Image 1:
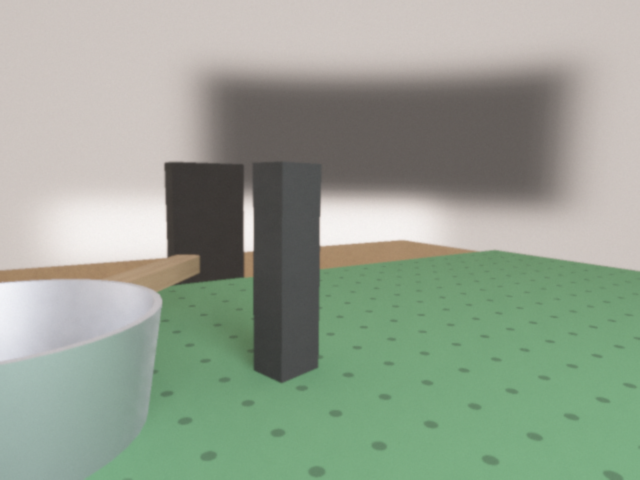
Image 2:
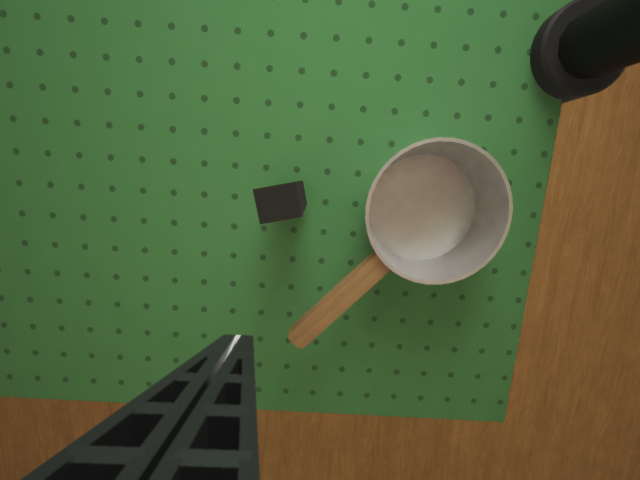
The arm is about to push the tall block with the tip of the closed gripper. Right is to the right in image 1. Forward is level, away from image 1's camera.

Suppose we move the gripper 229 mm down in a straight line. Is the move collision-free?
Yes
